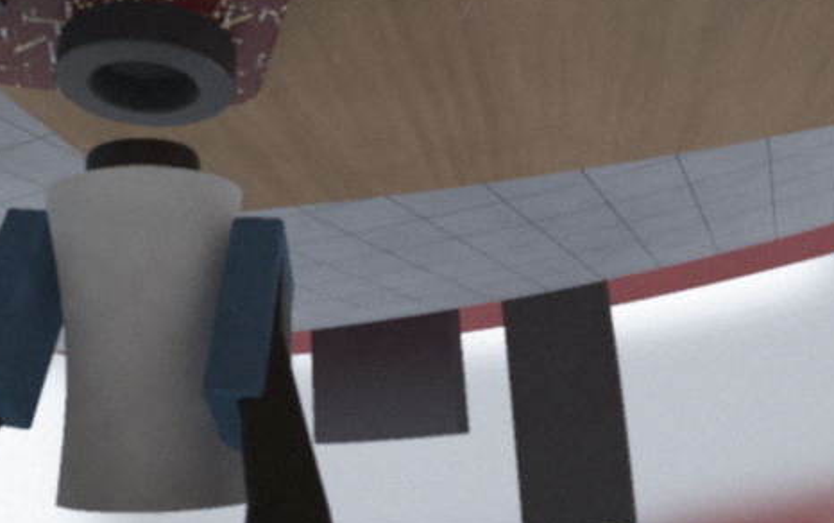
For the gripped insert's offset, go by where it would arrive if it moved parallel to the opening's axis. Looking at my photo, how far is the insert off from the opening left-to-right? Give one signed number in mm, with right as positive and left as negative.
+1.0 mm

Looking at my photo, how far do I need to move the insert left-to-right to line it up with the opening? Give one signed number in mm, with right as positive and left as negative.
-1.0 mm

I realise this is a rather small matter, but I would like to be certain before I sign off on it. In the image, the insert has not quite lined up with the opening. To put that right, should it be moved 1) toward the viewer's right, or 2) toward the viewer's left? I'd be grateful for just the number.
2

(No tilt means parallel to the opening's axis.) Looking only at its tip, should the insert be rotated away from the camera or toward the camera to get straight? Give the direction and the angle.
Away from the camera, 3°

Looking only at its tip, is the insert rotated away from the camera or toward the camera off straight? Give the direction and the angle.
Toward the camera, 3°

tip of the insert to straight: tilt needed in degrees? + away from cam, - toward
+3°

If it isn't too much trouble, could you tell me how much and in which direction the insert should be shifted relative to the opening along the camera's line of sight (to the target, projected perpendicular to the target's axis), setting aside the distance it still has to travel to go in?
5.7 mm away from the camera

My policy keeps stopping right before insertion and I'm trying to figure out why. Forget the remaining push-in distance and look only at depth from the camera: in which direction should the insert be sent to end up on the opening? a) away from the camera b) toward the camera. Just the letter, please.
a

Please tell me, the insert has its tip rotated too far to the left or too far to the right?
Too far to the left.
